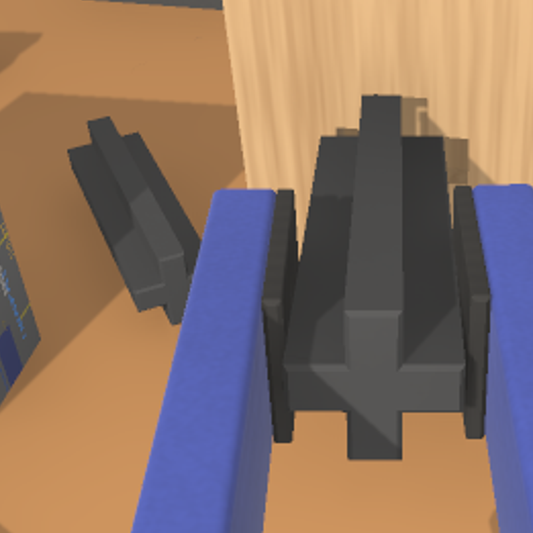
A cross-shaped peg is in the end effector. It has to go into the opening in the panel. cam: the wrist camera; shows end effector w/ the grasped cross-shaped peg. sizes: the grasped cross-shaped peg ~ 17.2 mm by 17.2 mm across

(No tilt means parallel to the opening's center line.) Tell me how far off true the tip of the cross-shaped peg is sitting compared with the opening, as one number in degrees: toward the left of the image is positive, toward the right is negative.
7.7°

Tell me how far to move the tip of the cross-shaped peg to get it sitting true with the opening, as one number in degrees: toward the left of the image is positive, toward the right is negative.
-7.7°

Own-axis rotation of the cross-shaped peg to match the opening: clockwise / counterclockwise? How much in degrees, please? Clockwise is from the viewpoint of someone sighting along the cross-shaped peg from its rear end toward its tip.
Counterclockwise, 0.4°

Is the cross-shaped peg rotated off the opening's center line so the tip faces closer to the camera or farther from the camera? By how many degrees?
Farther, 13.7°

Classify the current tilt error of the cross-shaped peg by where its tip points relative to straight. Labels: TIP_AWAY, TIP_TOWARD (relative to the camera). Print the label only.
TIP_AWAY

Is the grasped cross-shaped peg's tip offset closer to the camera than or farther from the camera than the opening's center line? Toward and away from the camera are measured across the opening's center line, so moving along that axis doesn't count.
Closer

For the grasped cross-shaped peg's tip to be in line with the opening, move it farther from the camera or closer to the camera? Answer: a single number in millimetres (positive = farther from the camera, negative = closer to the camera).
2.2

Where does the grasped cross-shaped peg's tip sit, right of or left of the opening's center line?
Left

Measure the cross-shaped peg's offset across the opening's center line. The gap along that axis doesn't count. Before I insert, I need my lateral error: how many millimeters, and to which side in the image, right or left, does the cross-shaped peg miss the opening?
2.8 mm, left

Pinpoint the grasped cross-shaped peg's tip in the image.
[382, 152]

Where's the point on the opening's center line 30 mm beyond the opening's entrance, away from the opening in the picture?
[353, 281]

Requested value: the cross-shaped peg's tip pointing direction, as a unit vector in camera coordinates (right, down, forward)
[0.00, -0.52, 0.86]

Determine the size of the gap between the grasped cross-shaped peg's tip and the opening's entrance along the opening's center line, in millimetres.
4.3 mm

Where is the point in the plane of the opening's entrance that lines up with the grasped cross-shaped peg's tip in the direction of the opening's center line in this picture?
[388, 137]
